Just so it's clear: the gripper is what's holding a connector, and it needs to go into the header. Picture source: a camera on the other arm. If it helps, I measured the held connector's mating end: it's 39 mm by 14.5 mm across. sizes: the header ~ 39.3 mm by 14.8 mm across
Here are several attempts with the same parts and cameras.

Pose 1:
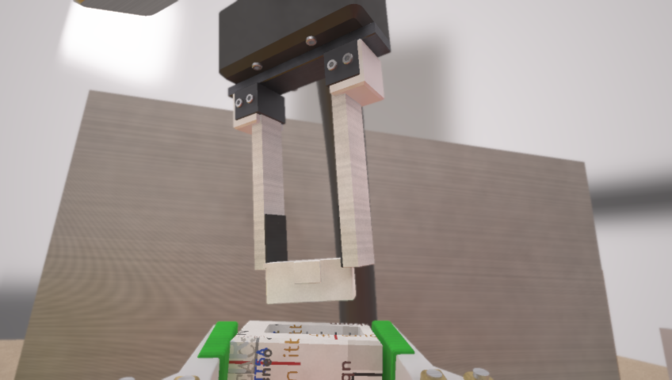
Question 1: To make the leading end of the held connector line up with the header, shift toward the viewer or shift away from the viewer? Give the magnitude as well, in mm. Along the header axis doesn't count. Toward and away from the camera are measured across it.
13.0 mm toward

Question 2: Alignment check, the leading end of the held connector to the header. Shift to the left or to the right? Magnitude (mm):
1.6 mm right

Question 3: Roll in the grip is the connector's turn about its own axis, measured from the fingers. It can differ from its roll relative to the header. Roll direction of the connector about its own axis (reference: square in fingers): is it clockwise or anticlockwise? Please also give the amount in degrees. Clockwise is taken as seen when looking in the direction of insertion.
24° anticlockwise

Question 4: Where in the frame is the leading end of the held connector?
(312, 299)

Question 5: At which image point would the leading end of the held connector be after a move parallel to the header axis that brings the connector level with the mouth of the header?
(311, 322)

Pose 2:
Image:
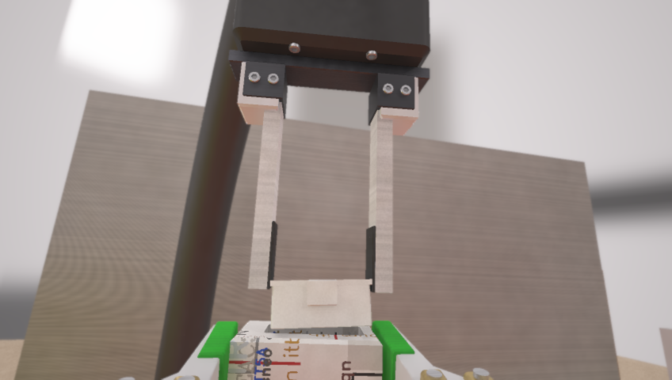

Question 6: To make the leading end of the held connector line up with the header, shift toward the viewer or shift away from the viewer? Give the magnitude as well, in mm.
3.3 mm away

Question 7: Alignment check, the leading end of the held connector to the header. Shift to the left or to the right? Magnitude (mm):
2.6 mm left

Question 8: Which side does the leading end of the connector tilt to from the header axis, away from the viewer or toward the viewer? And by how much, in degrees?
9° toward

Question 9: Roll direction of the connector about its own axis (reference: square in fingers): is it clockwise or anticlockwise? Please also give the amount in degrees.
0°

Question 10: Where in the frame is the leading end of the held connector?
(321, 326)

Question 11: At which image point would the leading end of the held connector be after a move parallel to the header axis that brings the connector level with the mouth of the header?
(320, 331)

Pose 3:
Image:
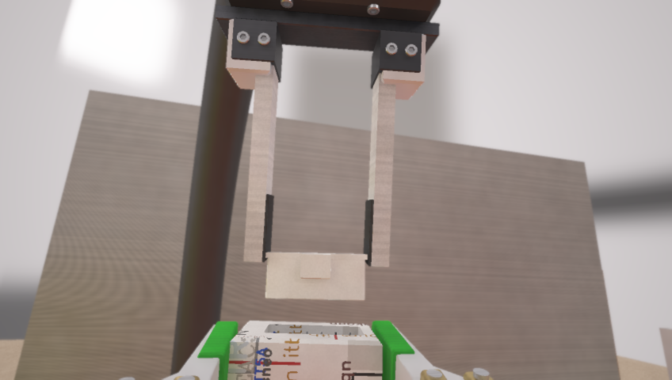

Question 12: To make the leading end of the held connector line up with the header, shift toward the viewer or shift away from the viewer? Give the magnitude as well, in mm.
2.9 mm away

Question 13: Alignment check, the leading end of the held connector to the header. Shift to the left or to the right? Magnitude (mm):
0.1 mm right

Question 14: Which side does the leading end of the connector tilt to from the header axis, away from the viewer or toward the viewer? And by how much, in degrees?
0°

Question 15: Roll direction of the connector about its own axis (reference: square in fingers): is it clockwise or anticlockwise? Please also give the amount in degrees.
4° clockwise

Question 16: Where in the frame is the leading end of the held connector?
(315, 296)

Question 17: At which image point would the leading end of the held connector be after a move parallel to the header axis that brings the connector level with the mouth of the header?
(314, 331)

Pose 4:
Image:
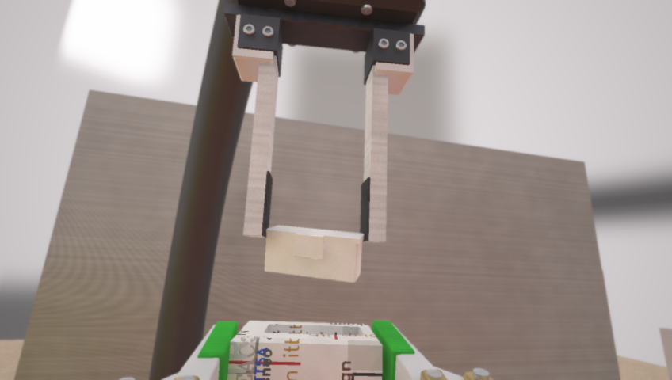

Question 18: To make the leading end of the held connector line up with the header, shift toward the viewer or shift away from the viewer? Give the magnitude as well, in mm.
1.5 mm toward

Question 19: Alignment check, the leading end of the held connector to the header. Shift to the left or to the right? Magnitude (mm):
1.9 mm right

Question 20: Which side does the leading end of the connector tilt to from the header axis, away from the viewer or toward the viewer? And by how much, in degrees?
12° away

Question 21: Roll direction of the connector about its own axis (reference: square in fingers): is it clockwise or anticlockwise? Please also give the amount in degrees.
18° clockwise

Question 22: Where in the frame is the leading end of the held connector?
(313, 272)

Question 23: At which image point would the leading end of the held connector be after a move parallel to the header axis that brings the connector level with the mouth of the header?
(310, 328)

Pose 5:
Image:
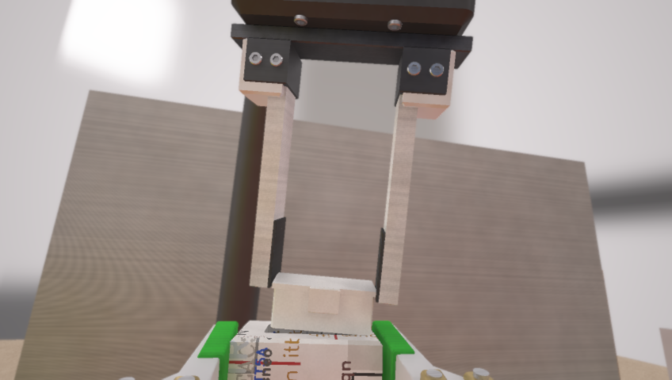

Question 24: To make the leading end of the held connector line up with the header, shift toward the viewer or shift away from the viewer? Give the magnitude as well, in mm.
1.4 mm away

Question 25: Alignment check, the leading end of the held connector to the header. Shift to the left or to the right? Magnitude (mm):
2.5 mm left

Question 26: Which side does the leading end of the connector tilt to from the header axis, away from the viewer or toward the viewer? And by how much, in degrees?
11° away

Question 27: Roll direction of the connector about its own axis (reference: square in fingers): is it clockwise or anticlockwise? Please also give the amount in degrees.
8° anticlockwise

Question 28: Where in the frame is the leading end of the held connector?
(320, 324)

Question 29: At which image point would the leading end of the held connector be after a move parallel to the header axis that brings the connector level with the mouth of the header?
(320, 330)
